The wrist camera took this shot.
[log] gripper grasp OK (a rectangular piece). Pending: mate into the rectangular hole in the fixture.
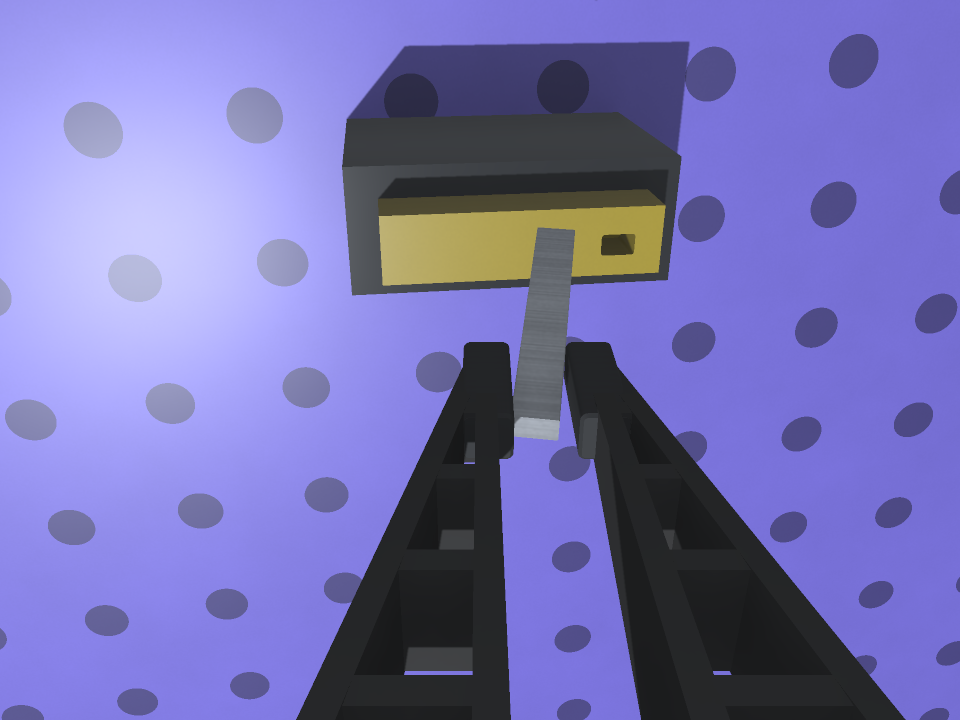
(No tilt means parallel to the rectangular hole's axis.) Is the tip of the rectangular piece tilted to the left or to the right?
The tip is tilted to the right.
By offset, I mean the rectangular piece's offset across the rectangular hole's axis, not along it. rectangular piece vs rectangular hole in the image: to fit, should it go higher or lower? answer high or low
low
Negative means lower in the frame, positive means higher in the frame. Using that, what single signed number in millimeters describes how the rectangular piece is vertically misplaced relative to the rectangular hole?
+15 mm
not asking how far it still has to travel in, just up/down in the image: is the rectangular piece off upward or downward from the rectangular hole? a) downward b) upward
b
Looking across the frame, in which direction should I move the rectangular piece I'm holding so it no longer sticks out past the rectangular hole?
To the right.
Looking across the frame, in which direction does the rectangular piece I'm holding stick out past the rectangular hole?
To the left.
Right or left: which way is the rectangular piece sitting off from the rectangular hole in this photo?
left
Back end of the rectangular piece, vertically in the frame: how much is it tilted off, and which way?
14°, down
